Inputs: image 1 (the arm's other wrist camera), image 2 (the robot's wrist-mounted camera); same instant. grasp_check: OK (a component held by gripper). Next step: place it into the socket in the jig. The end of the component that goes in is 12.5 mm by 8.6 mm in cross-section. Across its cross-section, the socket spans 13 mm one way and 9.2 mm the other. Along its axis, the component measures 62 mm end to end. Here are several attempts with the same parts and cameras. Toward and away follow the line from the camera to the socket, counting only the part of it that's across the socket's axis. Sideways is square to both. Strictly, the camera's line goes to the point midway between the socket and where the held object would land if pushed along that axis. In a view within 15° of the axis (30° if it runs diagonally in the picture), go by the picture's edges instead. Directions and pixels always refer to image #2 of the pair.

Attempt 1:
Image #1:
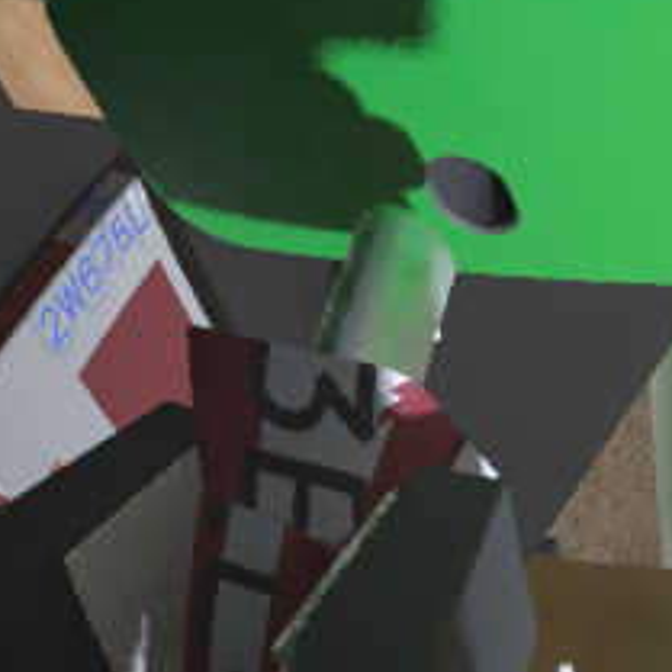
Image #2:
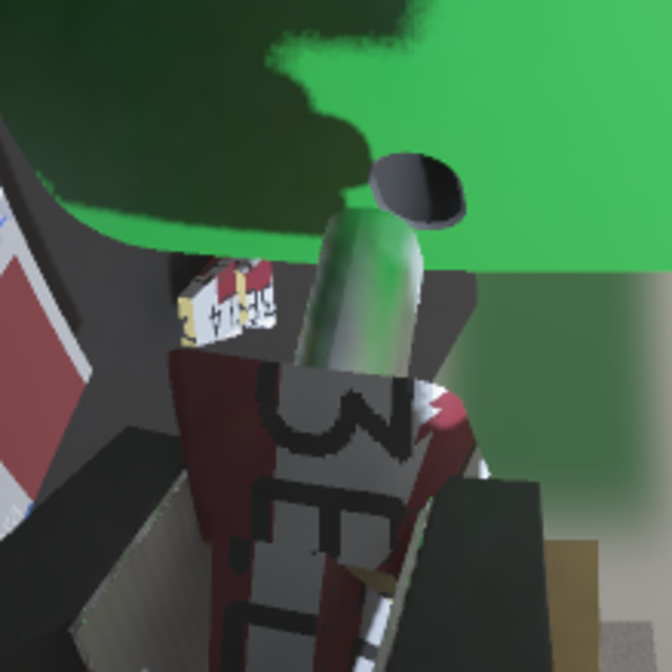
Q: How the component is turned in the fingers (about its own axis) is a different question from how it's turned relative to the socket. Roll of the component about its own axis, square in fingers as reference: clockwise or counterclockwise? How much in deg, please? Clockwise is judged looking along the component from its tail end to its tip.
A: 0.0 degrees
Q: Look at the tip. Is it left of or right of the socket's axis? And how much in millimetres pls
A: 3.3 mm left
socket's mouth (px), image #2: (417, 193)

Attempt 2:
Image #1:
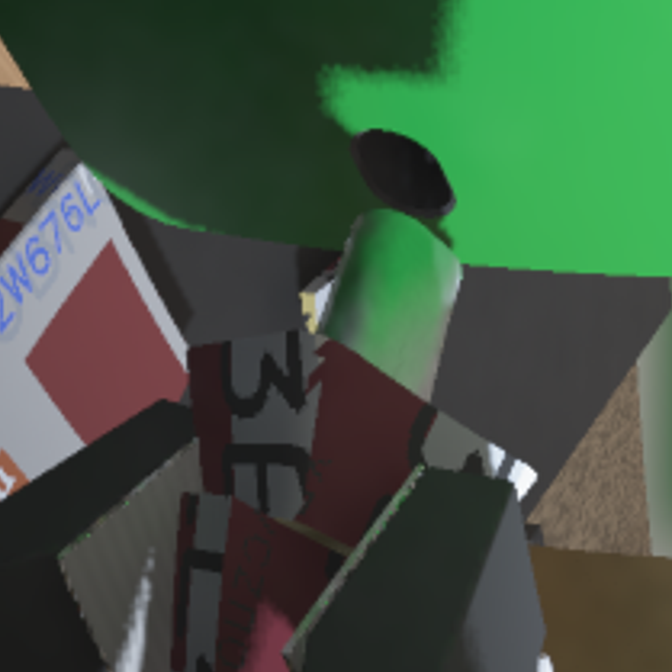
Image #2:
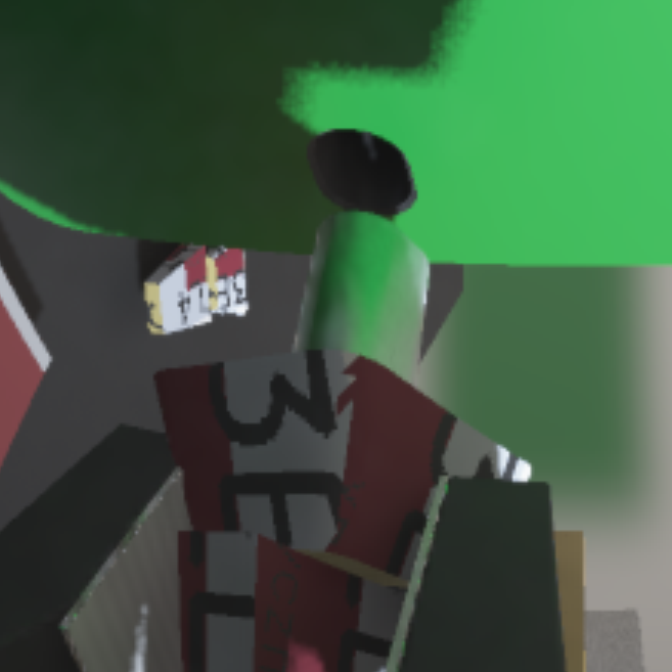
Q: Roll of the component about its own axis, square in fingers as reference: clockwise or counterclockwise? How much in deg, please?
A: 24.3 degrees counterclockwise
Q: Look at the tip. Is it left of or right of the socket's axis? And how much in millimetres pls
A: 2.5 mm right
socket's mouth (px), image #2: (362, 175)

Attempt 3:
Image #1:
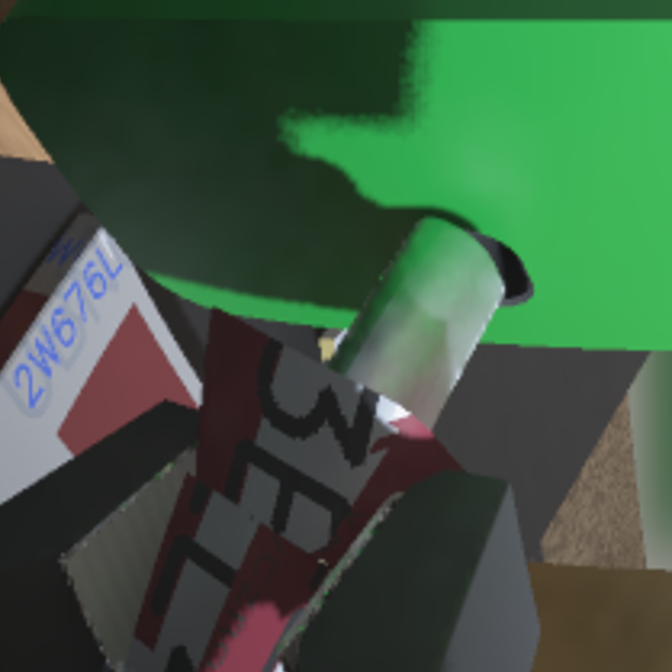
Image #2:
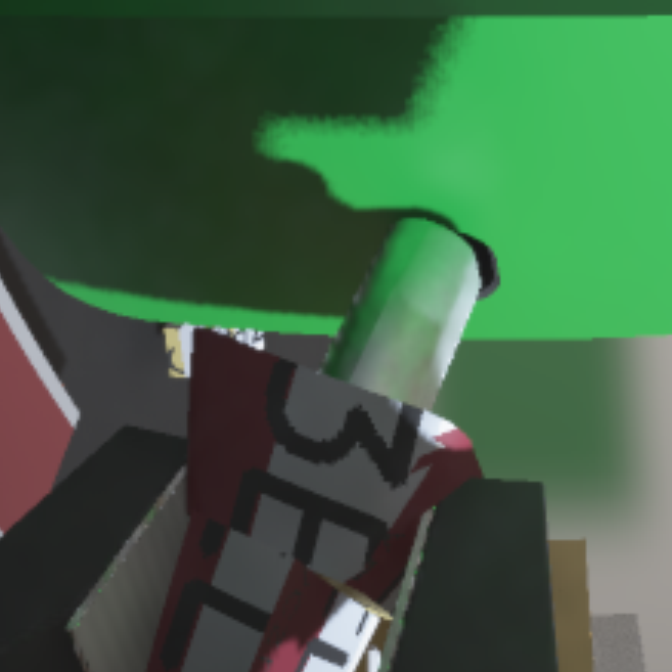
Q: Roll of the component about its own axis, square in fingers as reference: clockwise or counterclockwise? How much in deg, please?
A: 0.1 degrees clockwise
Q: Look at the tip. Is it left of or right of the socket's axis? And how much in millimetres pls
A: 1.0 mm left
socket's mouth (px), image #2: (445, 268)

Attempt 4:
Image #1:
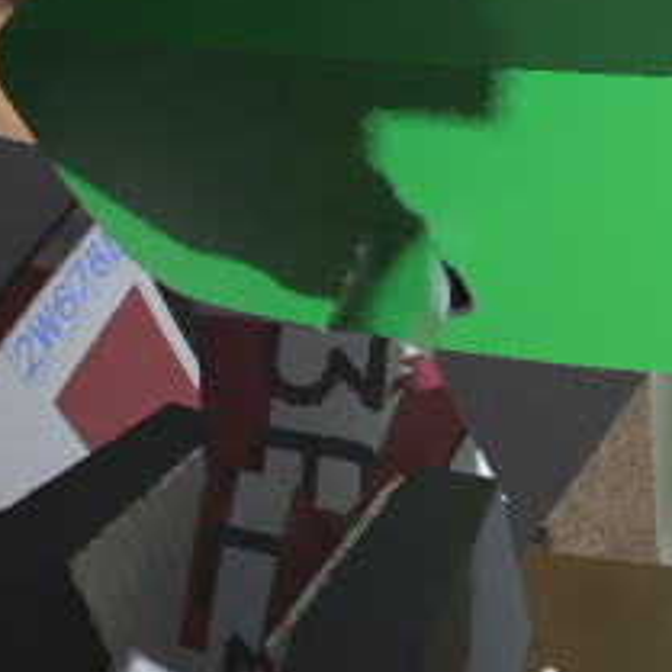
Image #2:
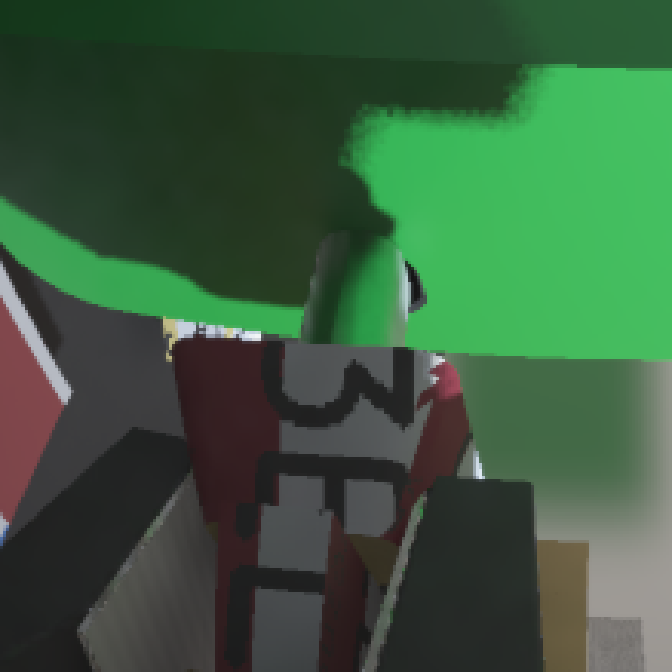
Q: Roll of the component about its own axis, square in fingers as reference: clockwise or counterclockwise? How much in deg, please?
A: 0.4 degrees counterclockwise
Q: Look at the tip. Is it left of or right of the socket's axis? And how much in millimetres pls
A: 1.2 mm left
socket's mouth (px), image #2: (375, 282)

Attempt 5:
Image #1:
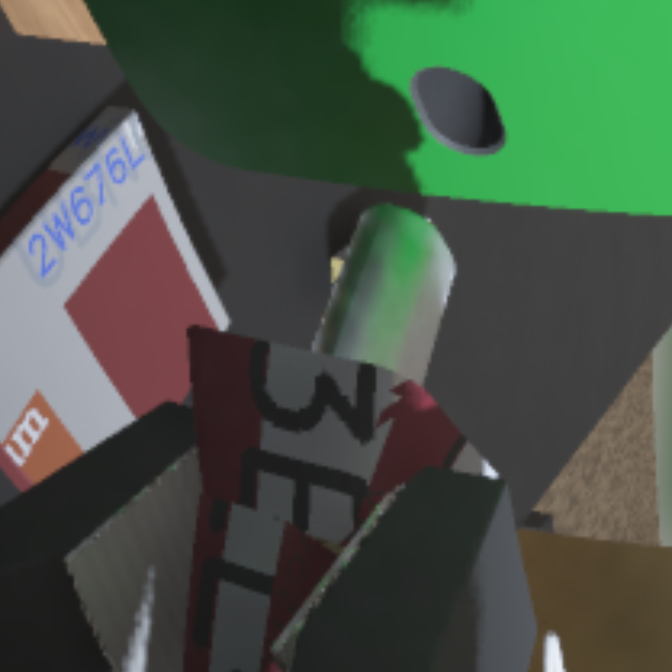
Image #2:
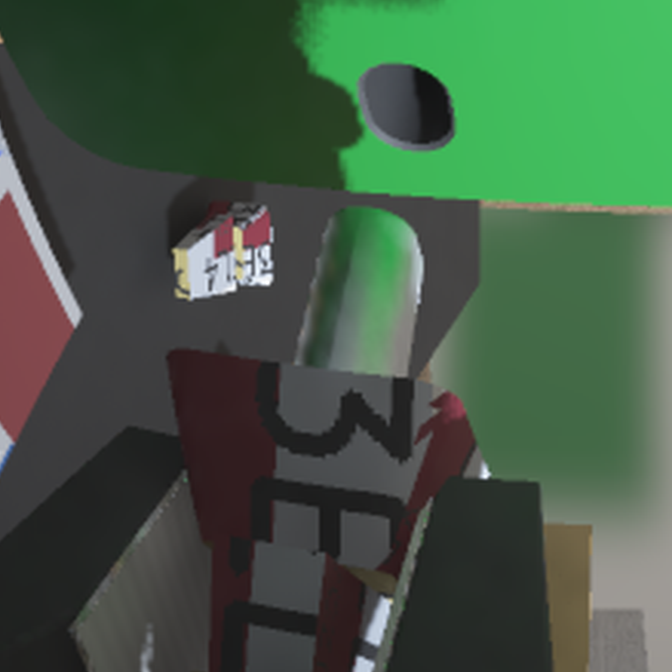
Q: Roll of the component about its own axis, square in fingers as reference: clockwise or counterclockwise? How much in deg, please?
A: 0.0 degrees
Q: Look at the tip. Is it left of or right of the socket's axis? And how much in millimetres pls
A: 0.0 mm
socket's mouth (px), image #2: (406, 109)
